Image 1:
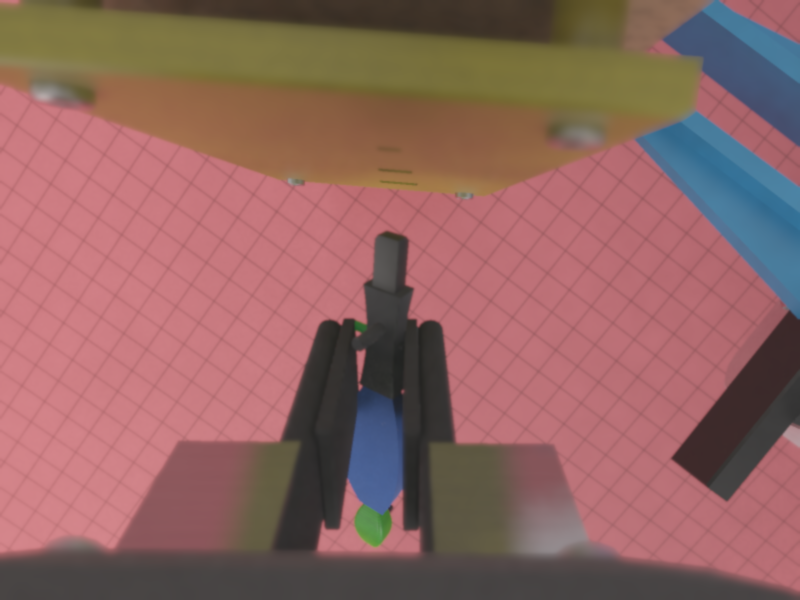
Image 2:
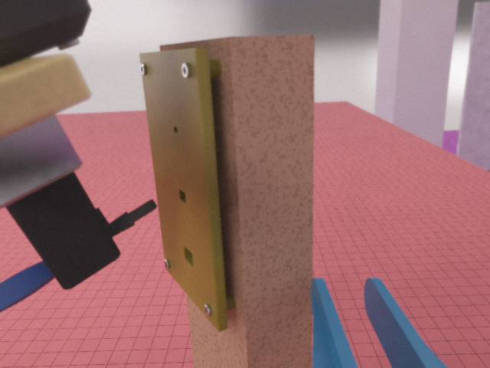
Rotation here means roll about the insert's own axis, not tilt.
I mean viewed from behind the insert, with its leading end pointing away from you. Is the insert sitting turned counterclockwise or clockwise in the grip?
Counterclockwise
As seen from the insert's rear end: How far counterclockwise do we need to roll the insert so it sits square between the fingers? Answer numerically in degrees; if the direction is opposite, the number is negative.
-32
